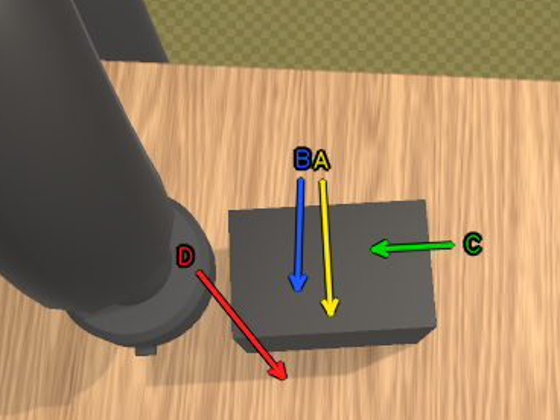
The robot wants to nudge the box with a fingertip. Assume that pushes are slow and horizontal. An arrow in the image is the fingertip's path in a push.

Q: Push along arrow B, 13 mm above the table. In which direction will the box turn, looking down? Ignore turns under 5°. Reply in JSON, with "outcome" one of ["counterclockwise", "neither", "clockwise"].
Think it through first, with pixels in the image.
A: The push goes from [300, 180] to [297, 288].
In the image, it goes mostly down.
The center of mass is at [329, 281]. Projected to the push's height, it's at [329, 291].
The push's line passes left of the center of mass.
Pushing down, left of the center of mass, turns it counterclockwise.
Answer: {"outcome": "counterclockwise"}
